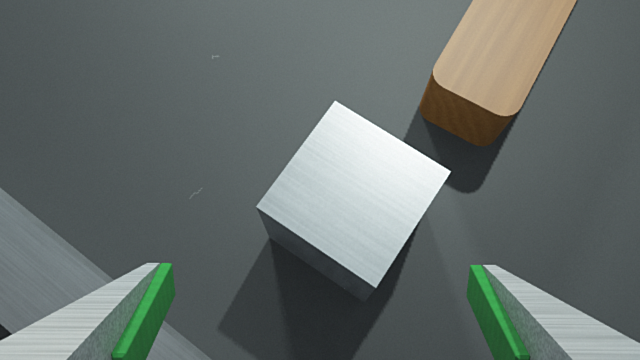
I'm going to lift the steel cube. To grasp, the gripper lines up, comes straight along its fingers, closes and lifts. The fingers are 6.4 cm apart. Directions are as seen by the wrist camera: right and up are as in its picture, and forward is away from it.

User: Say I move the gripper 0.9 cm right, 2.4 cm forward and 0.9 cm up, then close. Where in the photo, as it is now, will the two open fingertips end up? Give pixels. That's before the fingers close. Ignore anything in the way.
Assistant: (232, 225) and (475, 226)

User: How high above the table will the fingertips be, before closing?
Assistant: 2.6 cm

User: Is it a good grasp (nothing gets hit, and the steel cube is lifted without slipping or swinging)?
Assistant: No

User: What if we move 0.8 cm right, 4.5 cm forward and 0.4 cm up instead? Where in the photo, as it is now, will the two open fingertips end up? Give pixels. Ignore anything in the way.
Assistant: (240, 236) and (452, 237)

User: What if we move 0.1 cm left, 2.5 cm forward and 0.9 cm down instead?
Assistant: (198, 294) and (439, 296)
